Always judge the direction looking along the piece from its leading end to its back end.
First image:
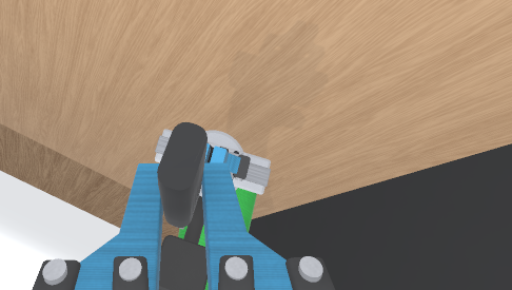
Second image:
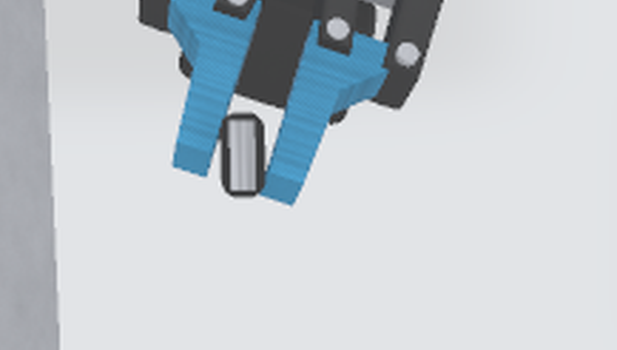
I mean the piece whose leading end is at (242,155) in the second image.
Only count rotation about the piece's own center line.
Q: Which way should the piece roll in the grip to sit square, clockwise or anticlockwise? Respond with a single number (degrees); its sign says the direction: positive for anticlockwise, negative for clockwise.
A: -19

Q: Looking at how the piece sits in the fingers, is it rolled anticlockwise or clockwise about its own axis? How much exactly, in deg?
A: 19° anticlockwise
